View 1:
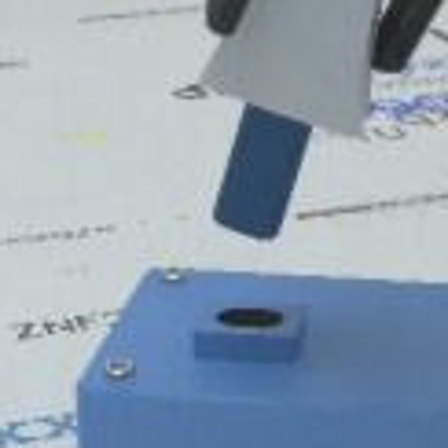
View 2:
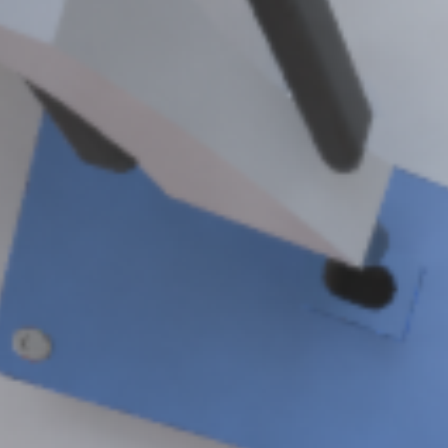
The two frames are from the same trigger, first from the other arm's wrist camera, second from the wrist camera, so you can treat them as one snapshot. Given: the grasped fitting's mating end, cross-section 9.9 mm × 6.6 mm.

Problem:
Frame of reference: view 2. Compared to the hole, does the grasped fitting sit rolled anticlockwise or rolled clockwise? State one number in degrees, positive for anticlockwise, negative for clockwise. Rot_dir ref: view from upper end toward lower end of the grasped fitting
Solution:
-3

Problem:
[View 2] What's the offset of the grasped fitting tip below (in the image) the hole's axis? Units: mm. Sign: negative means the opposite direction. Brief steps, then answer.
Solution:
Lower end at (353, 237), hole at (359, 281)
Gap along the axis ≈ 15.4 mm
Pushed straight in, it lands at (365, 259)
Its miss has a component of 22.8 px toward the top of the picture
Scale that way ≈ 7.29 px/mm
Offset = 22.8 / 7.29 = 3.1 mm
Answer: -3.1

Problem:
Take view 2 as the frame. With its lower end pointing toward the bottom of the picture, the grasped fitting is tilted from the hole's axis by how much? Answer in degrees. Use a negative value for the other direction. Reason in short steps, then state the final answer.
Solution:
Lower end at (353, 237)
50 mm back along its center line: (101, 40)
If it were straight, that would be at (281, 117)
The difference has a component of 70.3 px toward the top of the picture
At about 13.27 px/mm, that's 70.3 / 13.27 = 5.3 mm
Its upper end leans asin(5.3 / 50) = 6° that way, so its lower end points toward the bottom of the picture
Answer: 6

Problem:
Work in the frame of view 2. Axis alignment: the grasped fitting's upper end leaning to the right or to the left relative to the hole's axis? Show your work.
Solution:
Lower end at (353, 237)
50 mm back along its center line: (101, 40)
If it were straight, that would be at (281, 117)
The difference has a component of 179.9 px to the left
At about 13.51 px/mm, that's 179.9 / 13.51 = 13.3 mm
Its upper end leans asin(13.3 / 50) = 15° that way, so its lower end points to the right
Answer: left

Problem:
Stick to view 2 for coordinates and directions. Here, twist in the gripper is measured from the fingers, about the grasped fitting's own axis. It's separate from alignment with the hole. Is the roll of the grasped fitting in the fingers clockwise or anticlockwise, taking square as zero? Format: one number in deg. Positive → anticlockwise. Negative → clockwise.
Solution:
-20

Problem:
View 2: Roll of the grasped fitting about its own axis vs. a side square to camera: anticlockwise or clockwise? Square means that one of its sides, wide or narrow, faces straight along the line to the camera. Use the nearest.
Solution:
anticlockwise
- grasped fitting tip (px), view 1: (245, 226)
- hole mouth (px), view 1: (250, 317)
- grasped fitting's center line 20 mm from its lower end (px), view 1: (284, 98)
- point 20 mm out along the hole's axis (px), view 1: (248, 187)
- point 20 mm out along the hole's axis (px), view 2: (341, 256)
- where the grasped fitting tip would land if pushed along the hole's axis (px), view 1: (246, 326)

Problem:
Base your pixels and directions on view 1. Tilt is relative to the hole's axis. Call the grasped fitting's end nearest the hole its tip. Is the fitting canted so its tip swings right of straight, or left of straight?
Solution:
Left
